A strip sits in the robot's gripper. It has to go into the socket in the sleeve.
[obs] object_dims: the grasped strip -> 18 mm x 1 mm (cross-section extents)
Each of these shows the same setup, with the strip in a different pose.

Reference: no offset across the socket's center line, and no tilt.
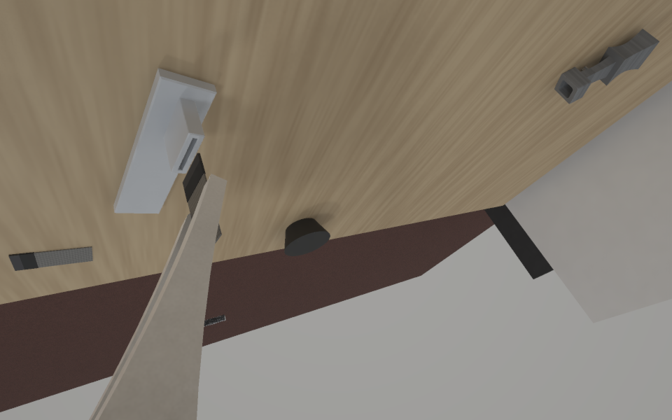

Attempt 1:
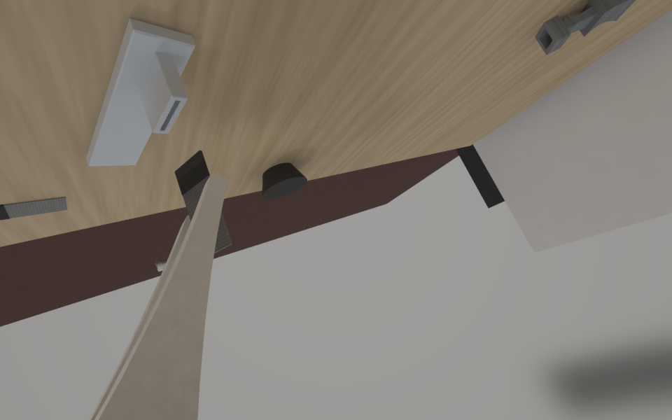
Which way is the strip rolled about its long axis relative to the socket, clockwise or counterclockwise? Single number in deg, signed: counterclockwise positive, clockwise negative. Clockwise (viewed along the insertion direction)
-8

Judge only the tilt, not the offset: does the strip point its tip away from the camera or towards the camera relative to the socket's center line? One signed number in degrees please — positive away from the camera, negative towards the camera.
-5
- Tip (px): [187, 161]
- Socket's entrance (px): [170, 116]
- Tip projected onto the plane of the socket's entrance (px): [171, 116]
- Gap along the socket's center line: 20.1 mm

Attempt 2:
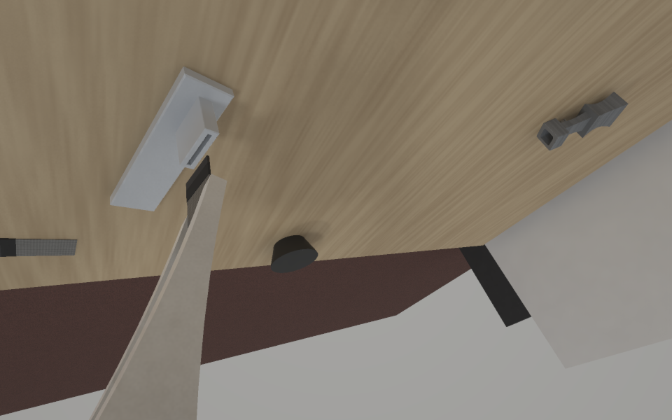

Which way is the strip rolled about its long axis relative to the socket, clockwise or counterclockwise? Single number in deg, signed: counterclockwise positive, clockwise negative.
0

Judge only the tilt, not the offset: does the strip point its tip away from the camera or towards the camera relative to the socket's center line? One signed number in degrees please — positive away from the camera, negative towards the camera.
+3
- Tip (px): [197, 170]
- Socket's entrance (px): [199, 150]
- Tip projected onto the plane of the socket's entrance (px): [194, 152]
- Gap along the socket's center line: 9.7 mm

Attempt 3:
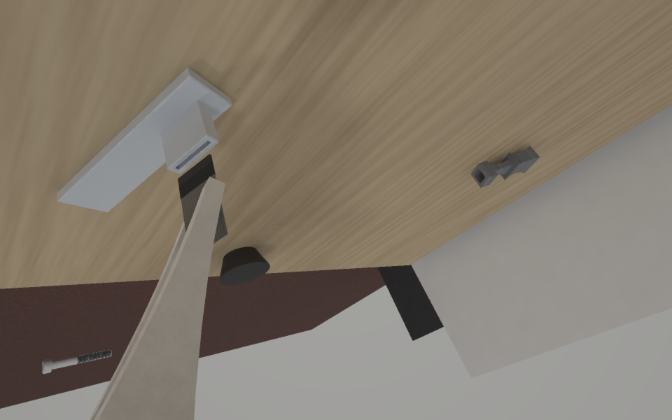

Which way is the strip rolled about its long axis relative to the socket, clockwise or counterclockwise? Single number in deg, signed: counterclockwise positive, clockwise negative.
-1

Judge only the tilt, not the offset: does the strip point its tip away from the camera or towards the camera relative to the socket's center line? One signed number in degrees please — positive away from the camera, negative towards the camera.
+1
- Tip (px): [194, 167]
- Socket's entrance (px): [193, 155]
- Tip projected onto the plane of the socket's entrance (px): [192, 159]
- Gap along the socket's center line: 4.0 mm

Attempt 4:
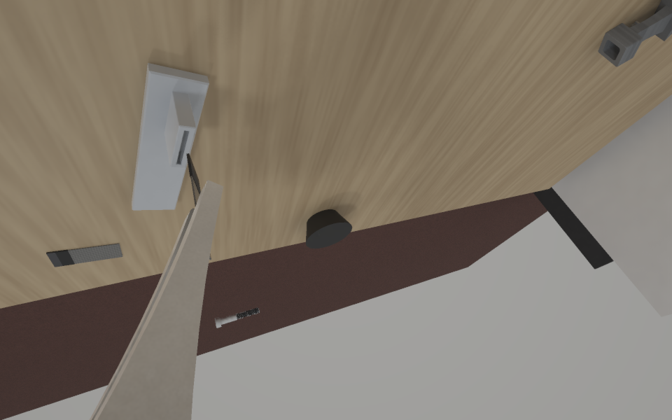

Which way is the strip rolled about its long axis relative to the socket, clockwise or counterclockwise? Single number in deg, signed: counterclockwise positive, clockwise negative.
+22

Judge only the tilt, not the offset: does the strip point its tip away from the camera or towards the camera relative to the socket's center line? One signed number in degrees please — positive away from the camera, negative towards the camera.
-5
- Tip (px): [192, 167]
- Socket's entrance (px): [182, 148]
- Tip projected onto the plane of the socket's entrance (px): [189, 149]
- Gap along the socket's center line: 9.7 mm

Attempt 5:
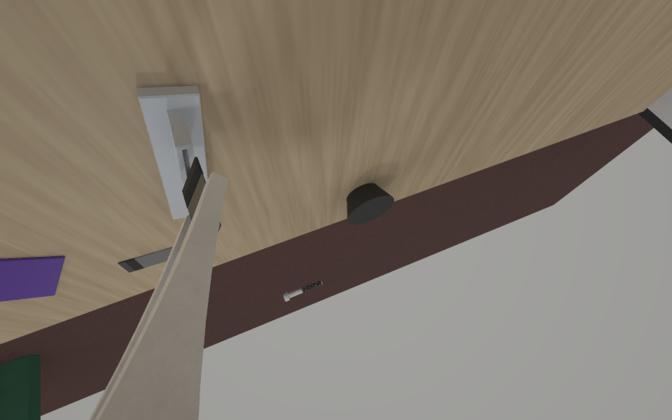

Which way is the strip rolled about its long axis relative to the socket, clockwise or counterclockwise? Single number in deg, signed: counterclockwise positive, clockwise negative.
-23

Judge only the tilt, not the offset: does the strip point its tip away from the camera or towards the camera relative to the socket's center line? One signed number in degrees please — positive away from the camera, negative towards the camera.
+10
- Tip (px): [189, 174]
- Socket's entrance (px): [187, 166]
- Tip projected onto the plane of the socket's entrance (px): [187, 166]
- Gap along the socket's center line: 4.4 mm

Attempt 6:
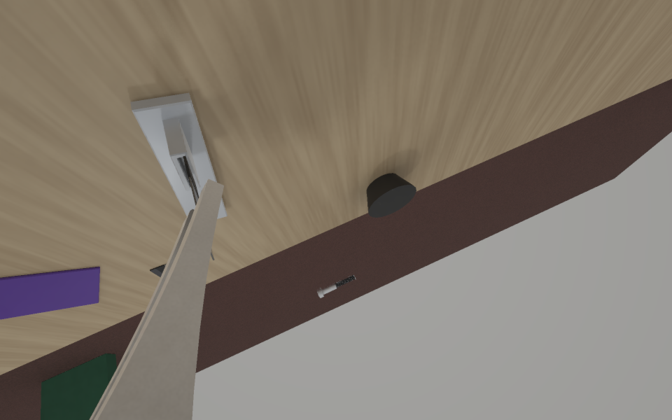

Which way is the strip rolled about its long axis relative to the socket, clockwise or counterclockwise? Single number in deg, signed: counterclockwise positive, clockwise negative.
-2

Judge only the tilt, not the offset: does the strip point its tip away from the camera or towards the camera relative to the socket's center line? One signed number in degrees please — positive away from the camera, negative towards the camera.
-2
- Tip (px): [189, 170]
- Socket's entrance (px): [186, 173]
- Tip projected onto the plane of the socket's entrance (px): [188, 164]
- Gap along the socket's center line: 3.2 mm

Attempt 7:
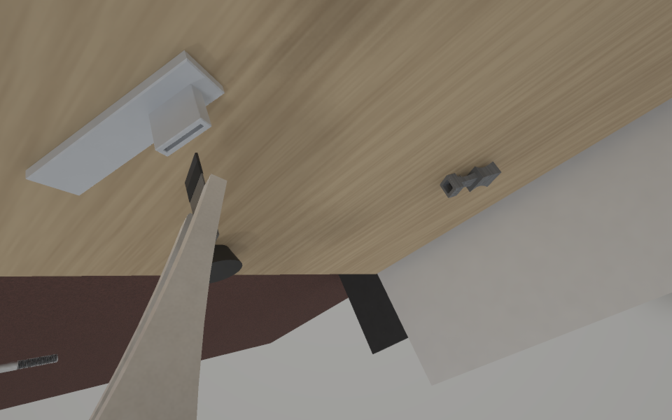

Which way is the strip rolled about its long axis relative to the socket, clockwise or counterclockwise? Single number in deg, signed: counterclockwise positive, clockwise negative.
+34

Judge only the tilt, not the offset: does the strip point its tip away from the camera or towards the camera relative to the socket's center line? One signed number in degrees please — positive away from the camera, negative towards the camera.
0
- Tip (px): [190, 168]
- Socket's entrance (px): [183, 138]
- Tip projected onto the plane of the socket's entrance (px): [185, 148]
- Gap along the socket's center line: 10.6 mm
